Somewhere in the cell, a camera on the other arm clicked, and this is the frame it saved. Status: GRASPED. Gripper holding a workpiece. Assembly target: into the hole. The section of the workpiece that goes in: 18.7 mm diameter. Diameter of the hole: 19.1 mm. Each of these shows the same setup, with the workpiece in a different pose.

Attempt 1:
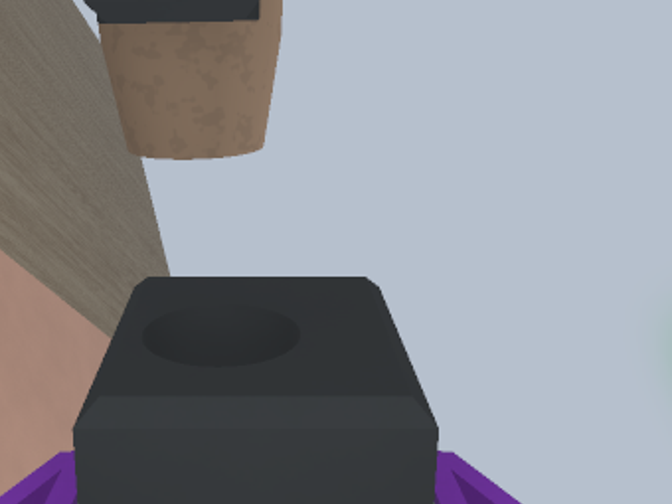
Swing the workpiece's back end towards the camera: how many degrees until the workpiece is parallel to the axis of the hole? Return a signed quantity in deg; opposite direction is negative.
0
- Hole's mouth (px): (221, 332)
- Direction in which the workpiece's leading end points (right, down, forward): [0.02, 0.96, 0.27]
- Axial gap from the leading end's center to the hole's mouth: 23.3 mm

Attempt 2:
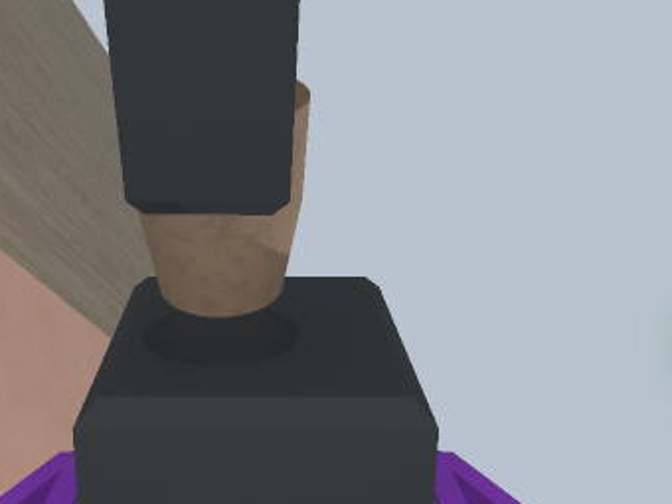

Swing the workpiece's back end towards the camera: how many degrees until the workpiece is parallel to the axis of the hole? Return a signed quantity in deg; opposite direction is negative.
-12
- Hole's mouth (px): (221, 332)
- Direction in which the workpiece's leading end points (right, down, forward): [0.00, 0.89, 0.46]
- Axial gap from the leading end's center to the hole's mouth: 6.3 mm

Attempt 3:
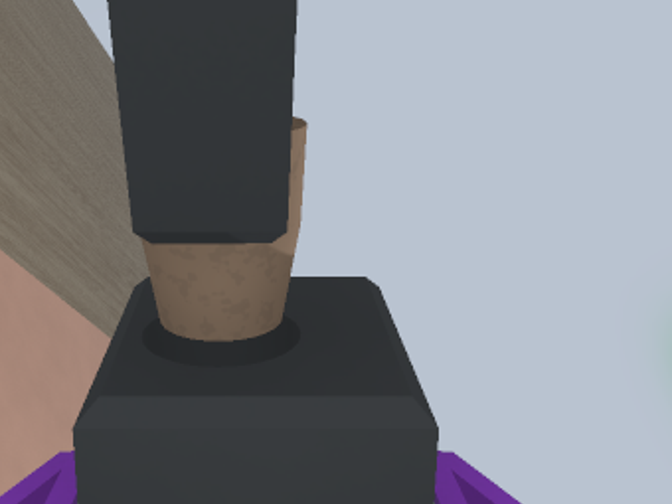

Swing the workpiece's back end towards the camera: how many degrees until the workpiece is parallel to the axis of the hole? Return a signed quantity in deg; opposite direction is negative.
0
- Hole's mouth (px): (221, 332)
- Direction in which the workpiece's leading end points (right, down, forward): [0.00, 0.96, 0.27]
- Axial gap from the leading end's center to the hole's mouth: 2.1 mm

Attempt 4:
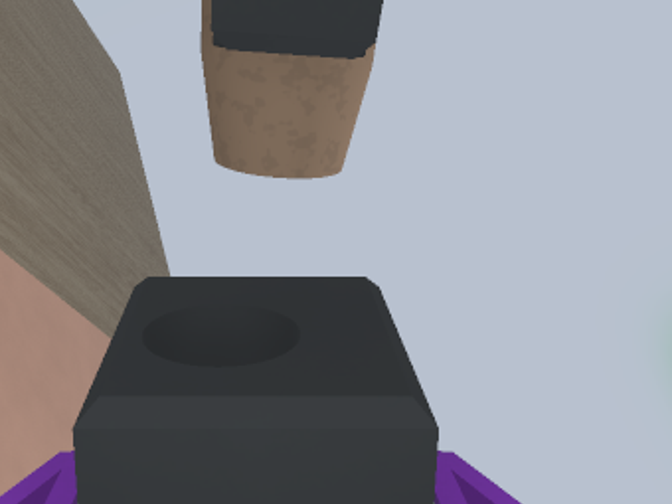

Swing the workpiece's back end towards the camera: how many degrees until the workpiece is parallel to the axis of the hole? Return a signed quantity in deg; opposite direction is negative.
-1
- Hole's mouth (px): (221, 332)
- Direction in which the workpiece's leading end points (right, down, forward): [-0.07, 0.95, 0.29]
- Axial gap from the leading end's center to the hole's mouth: 20.7 mm

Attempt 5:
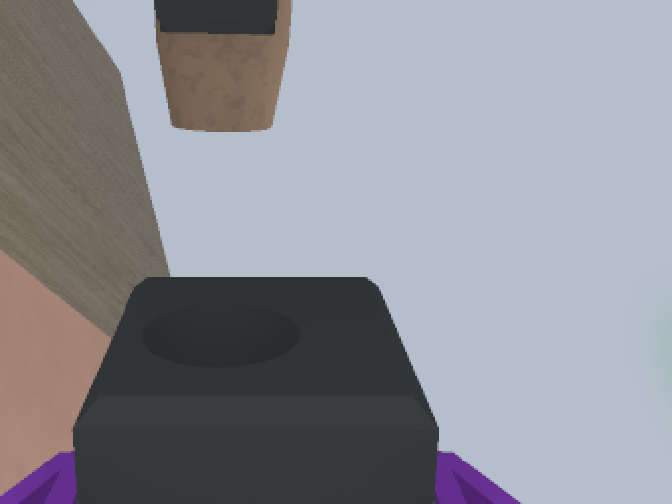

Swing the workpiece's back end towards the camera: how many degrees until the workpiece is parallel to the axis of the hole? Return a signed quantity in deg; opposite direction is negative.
+2
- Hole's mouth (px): (221, 332)
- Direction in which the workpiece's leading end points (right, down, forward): [-0.02, 0.97, 0.24]
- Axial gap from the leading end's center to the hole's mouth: 20.9 mm

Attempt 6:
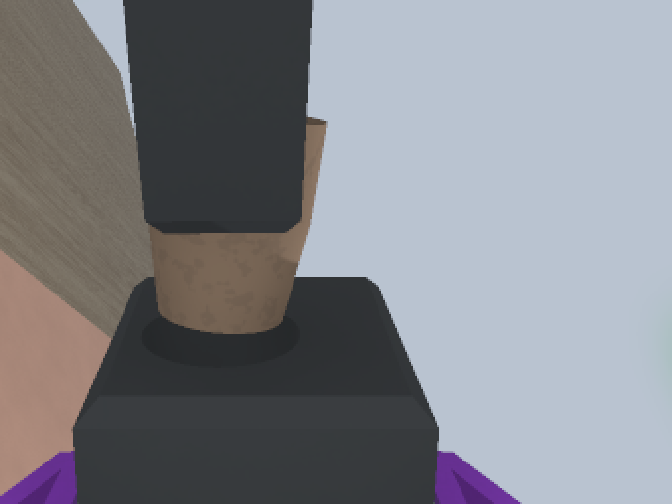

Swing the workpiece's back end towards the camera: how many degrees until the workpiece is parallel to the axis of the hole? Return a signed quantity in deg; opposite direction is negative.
+3
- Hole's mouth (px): (221, 332)
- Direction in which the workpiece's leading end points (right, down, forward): [-0.10, 0.97, 0.21]
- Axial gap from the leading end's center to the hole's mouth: 3.3 mm

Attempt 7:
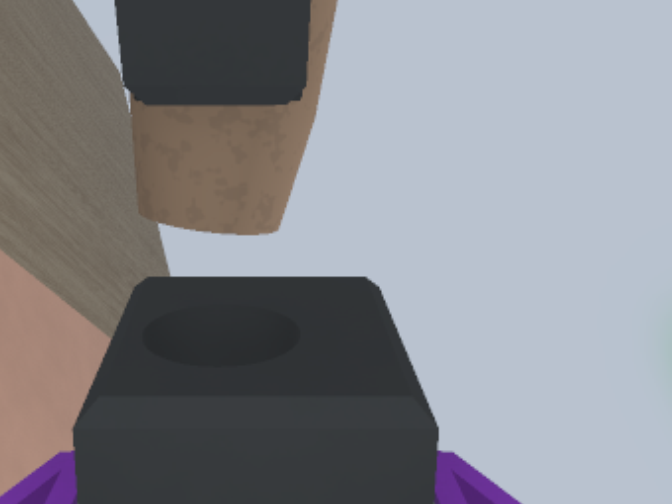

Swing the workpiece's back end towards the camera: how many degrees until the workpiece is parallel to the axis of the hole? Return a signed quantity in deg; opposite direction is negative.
+5
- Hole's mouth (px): (221, 332)
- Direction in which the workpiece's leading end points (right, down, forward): [-0.13, 0.98, 0.18]
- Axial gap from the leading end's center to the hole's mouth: 16.8 mm

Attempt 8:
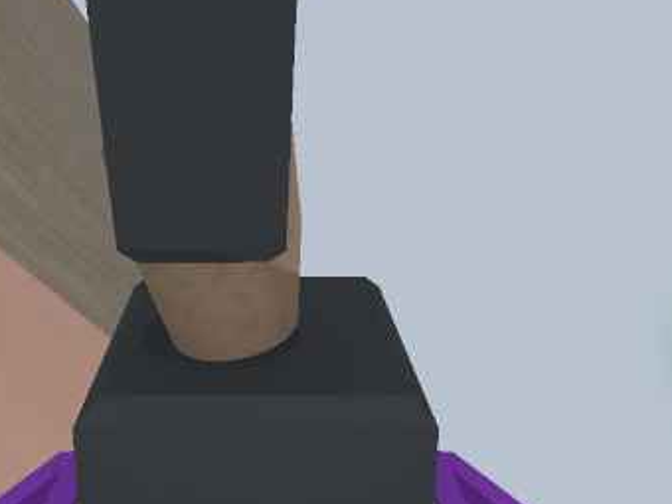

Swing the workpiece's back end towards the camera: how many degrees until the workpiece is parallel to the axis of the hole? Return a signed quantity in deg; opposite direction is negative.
-7
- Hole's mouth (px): (221, 332)
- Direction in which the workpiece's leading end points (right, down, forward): [0.16, 0.91, 0.39]
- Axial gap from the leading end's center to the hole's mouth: 2.7 mm
